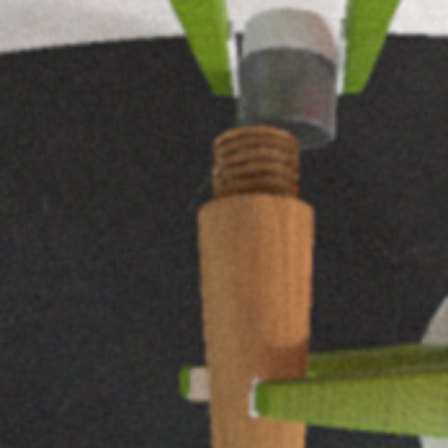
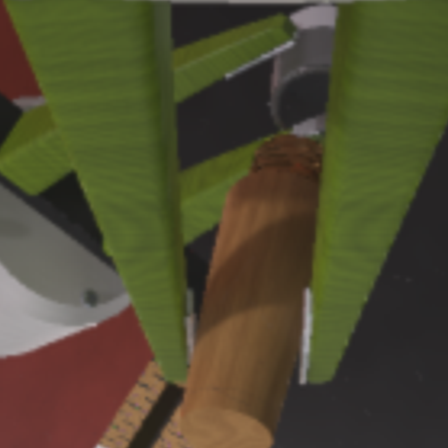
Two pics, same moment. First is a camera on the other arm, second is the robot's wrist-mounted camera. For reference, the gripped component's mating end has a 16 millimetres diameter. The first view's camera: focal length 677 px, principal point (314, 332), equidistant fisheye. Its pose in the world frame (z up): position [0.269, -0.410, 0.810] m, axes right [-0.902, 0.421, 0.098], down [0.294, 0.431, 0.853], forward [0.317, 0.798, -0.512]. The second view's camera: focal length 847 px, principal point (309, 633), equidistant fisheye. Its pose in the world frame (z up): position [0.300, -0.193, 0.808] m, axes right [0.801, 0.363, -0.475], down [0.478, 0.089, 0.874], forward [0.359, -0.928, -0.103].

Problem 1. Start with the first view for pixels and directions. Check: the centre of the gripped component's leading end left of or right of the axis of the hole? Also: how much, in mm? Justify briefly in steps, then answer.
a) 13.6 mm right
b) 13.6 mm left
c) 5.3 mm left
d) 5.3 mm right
Tip at (256, 143), hole at (284, 135)
Gap along the axis ≈ 5.4 mm
Pushed straight in, it lands at (258, 116)
Its miss has a component of 27.3 px left
Scale that way ≈ 5.18 px/mm
Offset = 27.3 / 5.18 = 5.3 mm
Answer: c
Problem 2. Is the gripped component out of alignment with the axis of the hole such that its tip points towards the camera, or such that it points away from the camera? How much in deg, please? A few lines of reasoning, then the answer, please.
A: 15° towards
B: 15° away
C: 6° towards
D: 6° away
If it were straight, the gripped component would be seen about 71° from end-on
It's seen about 65° from end-on
Its tail end leans 71 - 65 = 6° towards the camera, so its tip points away from the camera
Answer: D
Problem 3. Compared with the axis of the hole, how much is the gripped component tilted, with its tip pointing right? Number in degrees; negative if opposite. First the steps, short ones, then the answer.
Tip at (256, 143)
50 mm back along its center line: (257, 419)
If it were straight, that would be at (239, 418)
The difference has a component of 18.4 px right
At about 5.81 px/mm, that's 18.4 / 5.81 = 3.2 mm
Its tail end leans asin(3.2 / 50) = 4° that way, so its tip points left
Answer: -4
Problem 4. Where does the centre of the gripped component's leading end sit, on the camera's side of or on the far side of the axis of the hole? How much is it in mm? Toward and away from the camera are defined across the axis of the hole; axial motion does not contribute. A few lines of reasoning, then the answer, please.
The first view: tip at (256, 143), hole at (284, 135)
The second view: tip at (294, 163), hole at (323, 108)
Let g be the gap along the axis, d the offset away from the first view's camera, and s the offset to the right in the first view
s ≈ -5.3 mm
In the first view it looks 1.8 mm out along the axis: 0.94 g + 0.34 d + 0.01 s = 1.8
In the second view it looks -5.2 mm across the axis (right is positive): 0.83 d - 0.56 s = -5.2
Solving: g = 5.5 mm, d = -9.8 mm
Answer: 9.8 mm to the camera's side
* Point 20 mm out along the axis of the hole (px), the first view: (278, 232)
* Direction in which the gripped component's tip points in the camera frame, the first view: [-0.02, -0.99, 0.16]
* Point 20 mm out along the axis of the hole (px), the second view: (321, 174)
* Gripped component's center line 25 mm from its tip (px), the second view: (270, 253)
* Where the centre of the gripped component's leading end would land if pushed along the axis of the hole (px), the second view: (295, 146)
